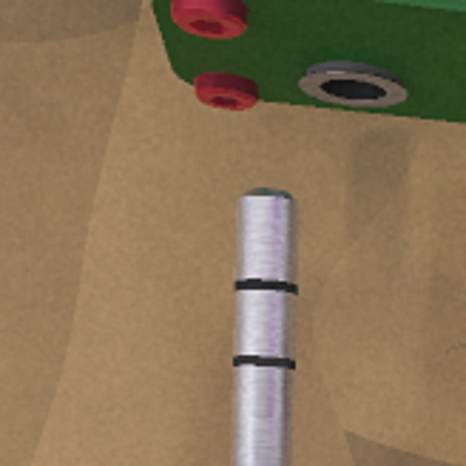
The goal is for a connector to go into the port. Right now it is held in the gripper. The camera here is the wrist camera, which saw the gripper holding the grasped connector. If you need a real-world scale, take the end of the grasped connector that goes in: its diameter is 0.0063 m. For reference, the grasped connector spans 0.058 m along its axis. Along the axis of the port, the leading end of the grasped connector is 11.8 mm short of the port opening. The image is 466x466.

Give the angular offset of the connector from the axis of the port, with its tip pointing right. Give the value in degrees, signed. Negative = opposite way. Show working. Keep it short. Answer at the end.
Tip at (268, 192)
20 mm back along its center line: (263, 393)
If it were straight, that would be at (257, 393)
The difference has a component of 6.3 px right
At about 9.87 px/mm, that's 6.3 / 9.87 = 0.6 mm
Its tail end leans asin(0.6 / 20) = 2° that way, so its tip points left
So: -2
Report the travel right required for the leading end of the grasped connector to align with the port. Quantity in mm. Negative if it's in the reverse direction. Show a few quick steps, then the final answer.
Tip at (268, 192), port at (353, 89)
Gap along the axis ≈ 11.8 mm
Pushed straight in, it lands at (275, 71)
Its miss has a component of 78.8 px left
Scale that way ≈ 9.95 px/mm
Offset = 78.8 / 9.95 = 7.9 mm
So: +7.9
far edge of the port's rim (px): (351, 99)
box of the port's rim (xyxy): [320, 78, 386, 100]
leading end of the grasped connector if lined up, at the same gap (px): (346, 207)
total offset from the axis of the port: 8.4 mm
